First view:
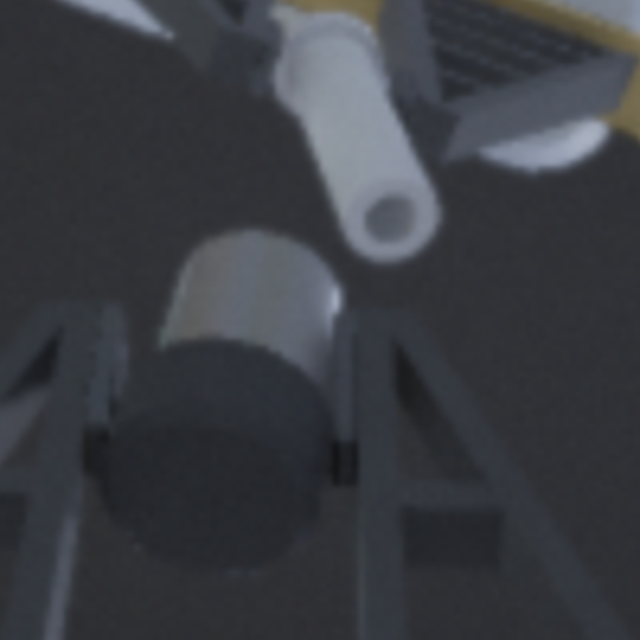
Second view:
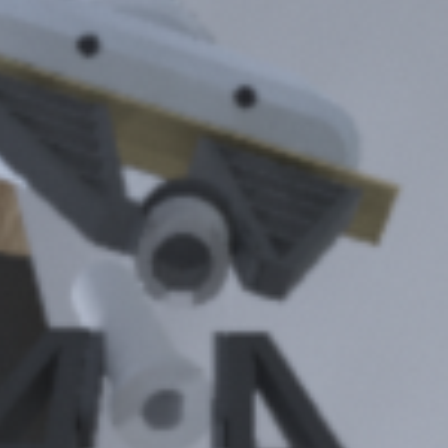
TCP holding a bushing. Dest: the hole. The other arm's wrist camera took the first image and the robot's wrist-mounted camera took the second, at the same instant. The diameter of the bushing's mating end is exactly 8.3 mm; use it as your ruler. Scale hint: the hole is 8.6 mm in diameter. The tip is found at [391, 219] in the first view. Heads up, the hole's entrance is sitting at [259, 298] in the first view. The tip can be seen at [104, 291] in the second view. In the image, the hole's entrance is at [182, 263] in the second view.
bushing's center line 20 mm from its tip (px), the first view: [346, 113]
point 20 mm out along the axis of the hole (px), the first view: [295, 165]
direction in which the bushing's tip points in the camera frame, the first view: [0.13, 0.46, -0.88]
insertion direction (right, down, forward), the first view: [-0.19, 0.51, -0.84]
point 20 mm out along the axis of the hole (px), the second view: [178, 301]
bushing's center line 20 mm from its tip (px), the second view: [140, 361]
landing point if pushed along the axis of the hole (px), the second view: [114, 259]
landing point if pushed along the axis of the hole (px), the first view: [370, 337]

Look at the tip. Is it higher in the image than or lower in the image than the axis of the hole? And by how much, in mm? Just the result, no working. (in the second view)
0.4 mm higher

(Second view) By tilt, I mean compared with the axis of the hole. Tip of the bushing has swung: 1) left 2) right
1

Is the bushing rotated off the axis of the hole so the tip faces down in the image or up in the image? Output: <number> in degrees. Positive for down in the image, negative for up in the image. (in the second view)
-9
